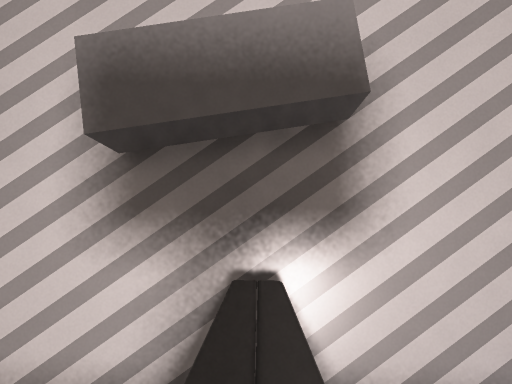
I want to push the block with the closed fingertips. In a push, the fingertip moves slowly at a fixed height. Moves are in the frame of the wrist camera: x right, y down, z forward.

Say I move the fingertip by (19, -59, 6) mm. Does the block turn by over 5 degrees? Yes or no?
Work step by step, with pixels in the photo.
The push goes from (257, 291) to (326, 74).
In the photo, it goes mostly up.
The center of mass is at (224, 81). Projected to the push's height, it's at (226, 89).
The push's line passes right of the center of mass.
Pushing up, right of the center of mass, turns it counterclockwise.
Answer: Yes
